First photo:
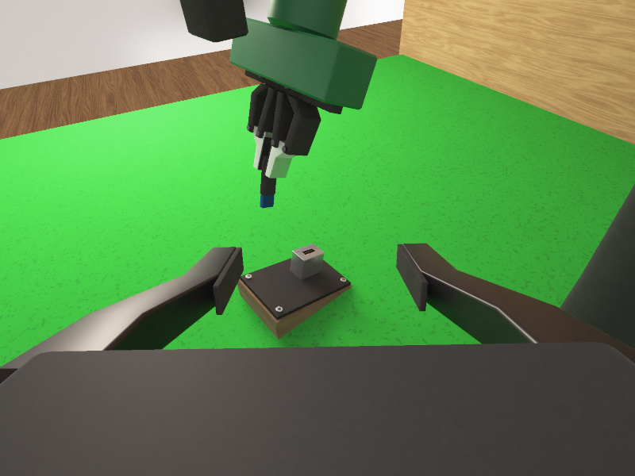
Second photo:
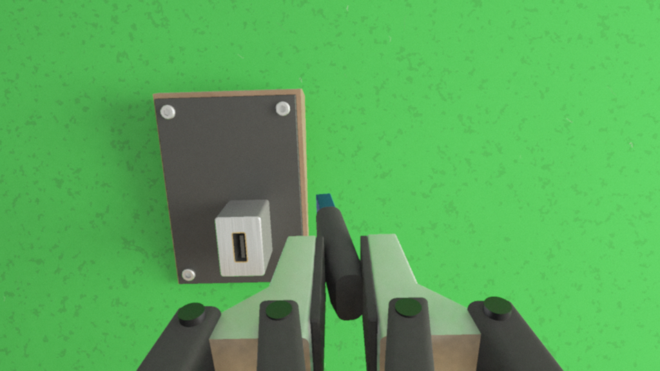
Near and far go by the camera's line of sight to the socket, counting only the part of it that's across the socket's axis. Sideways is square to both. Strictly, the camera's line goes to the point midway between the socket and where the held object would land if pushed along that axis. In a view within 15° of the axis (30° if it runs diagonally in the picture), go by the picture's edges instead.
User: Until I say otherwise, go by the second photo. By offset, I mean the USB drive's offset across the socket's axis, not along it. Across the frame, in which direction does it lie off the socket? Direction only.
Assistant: right
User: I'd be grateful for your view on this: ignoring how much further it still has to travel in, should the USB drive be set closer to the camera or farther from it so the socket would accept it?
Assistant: farther
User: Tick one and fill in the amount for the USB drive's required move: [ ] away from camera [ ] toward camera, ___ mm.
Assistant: Away from camera, 38.1 mm
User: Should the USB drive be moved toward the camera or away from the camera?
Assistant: away from the camera
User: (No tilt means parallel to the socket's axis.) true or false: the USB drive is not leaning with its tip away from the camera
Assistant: true
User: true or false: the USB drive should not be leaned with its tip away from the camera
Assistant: false
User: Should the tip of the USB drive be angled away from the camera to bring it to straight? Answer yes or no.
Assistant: yes
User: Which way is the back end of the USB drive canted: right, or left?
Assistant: It's canted right.
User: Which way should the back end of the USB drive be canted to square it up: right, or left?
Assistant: It should be canted left.
